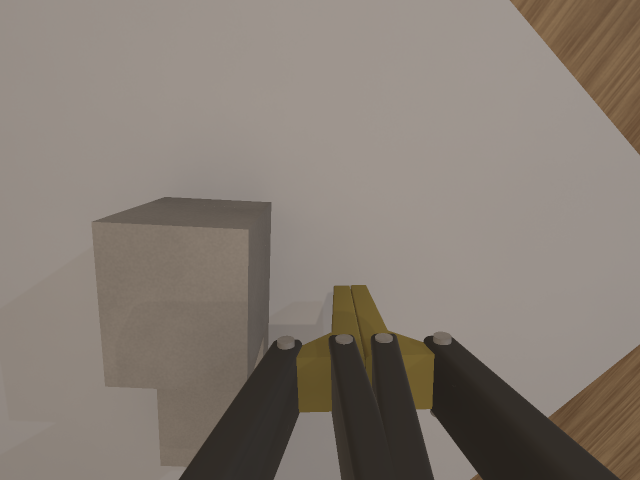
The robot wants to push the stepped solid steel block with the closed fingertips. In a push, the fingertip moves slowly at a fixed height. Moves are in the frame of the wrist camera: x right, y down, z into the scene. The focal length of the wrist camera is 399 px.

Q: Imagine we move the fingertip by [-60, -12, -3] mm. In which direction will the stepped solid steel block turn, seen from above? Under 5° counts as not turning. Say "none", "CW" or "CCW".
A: CCW
